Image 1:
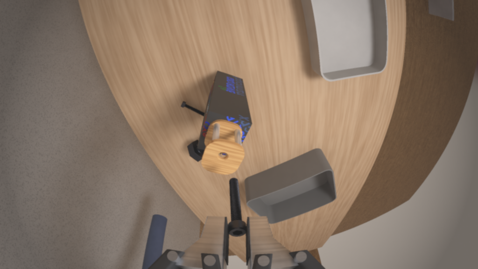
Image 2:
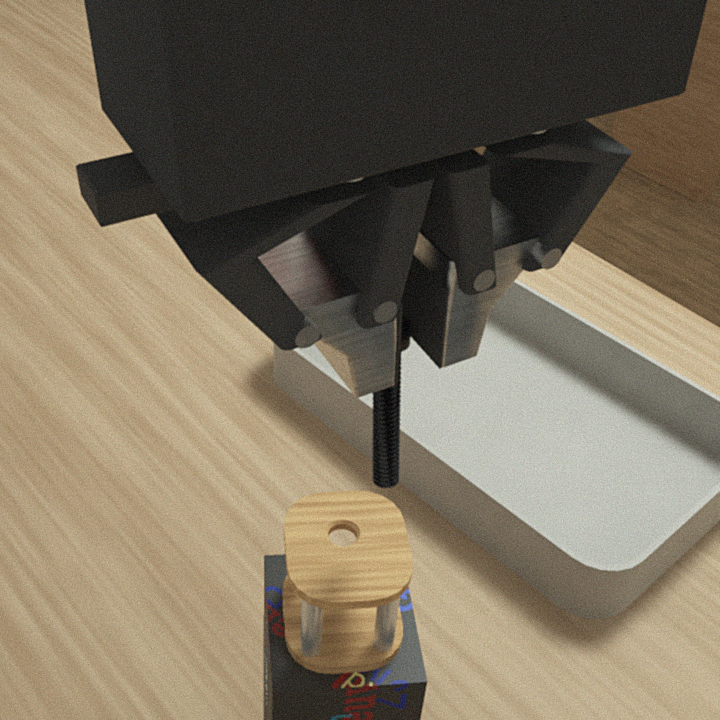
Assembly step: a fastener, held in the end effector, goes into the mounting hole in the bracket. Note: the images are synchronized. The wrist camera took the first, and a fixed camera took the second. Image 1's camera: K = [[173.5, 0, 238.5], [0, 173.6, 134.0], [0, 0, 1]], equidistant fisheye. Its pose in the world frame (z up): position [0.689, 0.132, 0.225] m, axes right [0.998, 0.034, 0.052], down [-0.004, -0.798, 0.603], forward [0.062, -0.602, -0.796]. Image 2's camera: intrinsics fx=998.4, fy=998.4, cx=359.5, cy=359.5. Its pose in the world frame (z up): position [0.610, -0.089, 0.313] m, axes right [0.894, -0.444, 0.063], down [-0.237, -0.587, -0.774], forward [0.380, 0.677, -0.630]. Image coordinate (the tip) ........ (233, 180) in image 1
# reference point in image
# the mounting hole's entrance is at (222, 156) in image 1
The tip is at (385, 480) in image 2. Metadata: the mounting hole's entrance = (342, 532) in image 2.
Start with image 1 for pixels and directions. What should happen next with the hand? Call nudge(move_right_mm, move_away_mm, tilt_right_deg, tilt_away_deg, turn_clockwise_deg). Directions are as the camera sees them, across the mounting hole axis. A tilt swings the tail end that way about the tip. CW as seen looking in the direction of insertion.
nudge(-7.2, -4.4, -1, 10, 0)
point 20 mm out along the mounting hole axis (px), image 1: (222, 178)
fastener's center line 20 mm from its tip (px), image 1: (235, 204)
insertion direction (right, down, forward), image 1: [-0.05, -0.60, 0.80]
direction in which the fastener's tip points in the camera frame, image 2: [0.00, 0.87, 0.50]
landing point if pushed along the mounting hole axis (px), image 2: (379, 537)
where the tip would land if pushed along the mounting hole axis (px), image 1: (232, 160)

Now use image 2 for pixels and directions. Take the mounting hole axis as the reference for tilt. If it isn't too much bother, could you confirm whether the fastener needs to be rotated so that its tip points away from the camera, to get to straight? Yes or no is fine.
Yes

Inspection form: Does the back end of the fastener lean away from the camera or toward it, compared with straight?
The back end leans 9° away from the camera.
